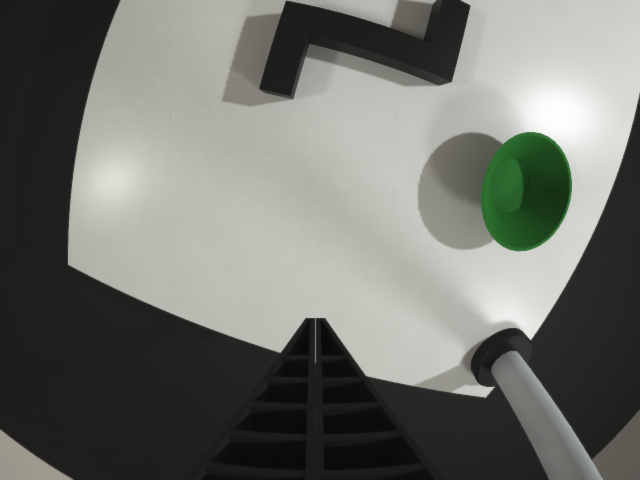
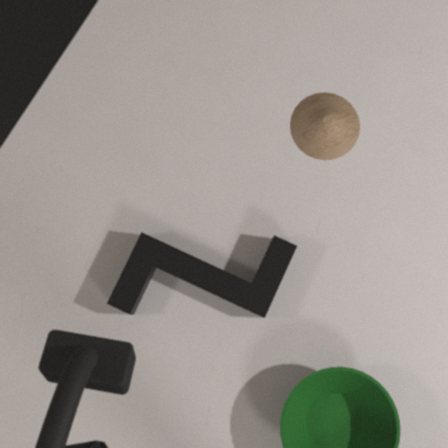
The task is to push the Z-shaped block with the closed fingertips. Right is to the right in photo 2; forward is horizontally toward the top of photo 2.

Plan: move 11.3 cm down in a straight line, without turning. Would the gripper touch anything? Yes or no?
No
